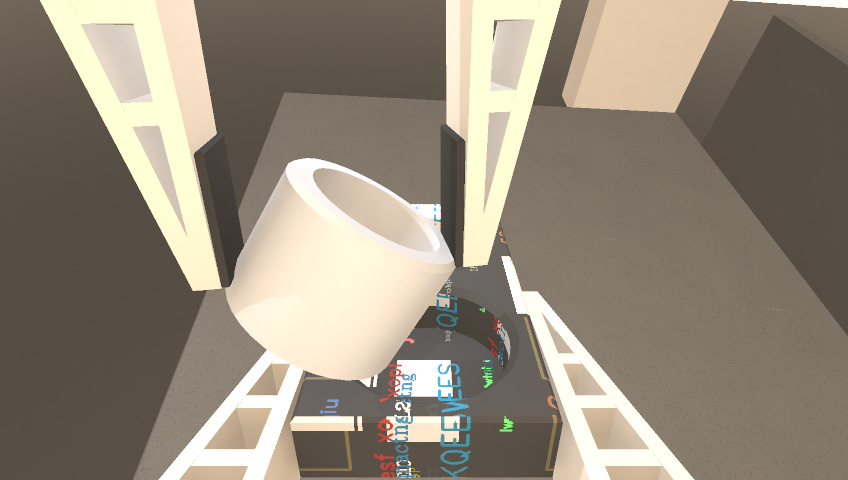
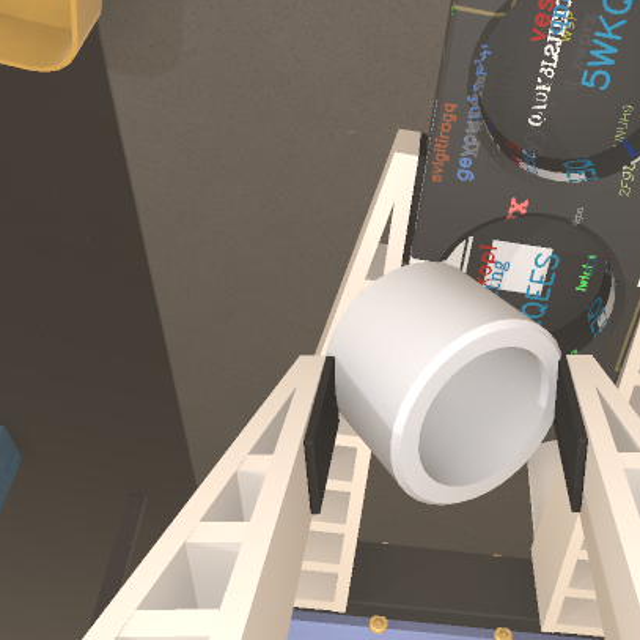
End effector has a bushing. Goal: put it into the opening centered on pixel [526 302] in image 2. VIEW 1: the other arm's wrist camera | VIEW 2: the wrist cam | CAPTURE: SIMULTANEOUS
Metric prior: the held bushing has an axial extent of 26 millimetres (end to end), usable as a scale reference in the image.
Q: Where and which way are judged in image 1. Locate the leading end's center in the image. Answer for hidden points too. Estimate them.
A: [314, 312]
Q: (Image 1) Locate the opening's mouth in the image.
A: [427, 333]
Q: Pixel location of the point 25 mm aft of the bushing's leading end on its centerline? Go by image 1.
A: [377, 210]
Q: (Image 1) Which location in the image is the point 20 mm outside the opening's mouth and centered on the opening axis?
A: [427, 256]
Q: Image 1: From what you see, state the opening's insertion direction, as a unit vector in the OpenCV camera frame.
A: [0.00, 0.88, 0.47]
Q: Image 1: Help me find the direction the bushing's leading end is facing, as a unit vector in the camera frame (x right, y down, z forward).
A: [-0.53, 0.80, 0.27]
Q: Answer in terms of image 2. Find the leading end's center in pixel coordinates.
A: [409, 347]
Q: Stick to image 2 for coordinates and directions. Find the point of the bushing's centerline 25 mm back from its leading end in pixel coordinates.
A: [485, 416]
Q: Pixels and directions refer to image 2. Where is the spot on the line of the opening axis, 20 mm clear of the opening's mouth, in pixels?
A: [536, 362]
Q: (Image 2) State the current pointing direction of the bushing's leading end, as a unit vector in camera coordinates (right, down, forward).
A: [-0.56, -0.38, 0.73]
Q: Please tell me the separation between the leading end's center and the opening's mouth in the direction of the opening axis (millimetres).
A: 11.1 mm
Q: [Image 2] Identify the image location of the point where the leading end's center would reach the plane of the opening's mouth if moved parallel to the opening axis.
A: [412, 315]
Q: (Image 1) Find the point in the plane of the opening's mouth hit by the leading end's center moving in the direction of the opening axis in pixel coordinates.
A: [320, 355]
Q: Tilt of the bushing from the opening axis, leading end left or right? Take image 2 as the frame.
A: Left
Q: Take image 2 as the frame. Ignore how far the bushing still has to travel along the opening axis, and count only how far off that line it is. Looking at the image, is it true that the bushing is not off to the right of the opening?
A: Yes
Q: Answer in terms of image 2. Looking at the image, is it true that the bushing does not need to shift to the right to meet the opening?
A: No
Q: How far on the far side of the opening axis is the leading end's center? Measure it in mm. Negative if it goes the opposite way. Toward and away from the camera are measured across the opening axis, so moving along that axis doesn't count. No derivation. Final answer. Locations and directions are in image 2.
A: 2.0
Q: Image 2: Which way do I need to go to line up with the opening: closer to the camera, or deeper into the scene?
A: Closer to the camera.
